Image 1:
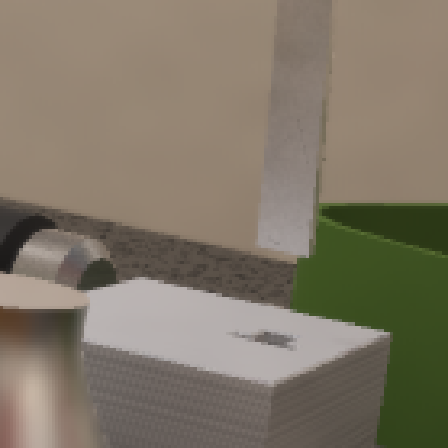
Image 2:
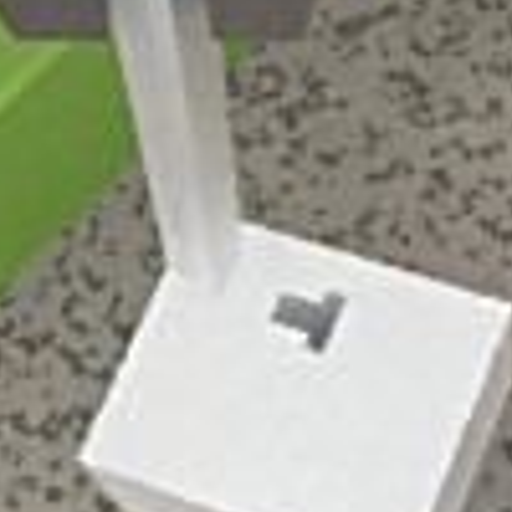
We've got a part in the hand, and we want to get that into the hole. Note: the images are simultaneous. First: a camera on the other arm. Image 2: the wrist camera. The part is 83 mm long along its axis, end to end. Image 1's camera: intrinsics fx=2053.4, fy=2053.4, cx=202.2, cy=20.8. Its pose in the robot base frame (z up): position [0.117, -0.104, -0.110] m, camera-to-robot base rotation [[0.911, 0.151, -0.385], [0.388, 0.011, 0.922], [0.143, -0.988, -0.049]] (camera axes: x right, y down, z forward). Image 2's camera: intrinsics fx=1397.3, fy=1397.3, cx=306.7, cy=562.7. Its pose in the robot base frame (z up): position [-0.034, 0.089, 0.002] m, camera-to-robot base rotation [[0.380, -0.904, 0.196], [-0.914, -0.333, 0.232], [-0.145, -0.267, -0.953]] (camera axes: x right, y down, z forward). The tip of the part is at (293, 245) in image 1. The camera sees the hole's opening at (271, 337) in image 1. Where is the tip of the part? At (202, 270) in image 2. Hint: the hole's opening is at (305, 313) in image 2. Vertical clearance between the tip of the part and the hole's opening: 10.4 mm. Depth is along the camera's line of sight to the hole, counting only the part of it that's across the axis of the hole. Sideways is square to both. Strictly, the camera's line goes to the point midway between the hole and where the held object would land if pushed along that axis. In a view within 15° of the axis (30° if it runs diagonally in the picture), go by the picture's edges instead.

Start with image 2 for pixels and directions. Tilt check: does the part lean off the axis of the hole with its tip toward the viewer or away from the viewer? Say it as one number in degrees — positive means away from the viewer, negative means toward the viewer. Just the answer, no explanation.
6.4
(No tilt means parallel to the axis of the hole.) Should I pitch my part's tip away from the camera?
No.
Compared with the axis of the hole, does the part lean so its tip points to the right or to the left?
Left
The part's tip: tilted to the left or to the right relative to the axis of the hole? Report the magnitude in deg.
Left, 6.7 degrees
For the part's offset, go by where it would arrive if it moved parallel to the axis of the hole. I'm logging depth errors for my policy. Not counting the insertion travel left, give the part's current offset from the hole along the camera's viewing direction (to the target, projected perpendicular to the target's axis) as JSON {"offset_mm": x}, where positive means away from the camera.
{"offset_mm": 5}
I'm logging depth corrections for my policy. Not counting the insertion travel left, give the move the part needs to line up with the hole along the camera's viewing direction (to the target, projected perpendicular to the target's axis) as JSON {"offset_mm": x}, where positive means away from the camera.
{"offset_mm": -5}
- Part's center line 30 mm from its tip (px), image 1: (313, 24)
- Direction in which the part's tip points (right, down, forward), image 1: [-0.08, 0.98, 0.20]
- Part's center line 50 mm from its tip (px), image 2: (162, 36)
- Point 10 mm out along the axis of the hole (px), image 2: (293, 278)
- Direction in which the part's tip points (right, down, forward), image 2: [0.00, 0.21, 0.98]
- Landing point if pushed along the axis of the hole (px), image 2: (219, 307)
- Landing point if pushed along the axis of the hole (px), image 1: (281, 321)
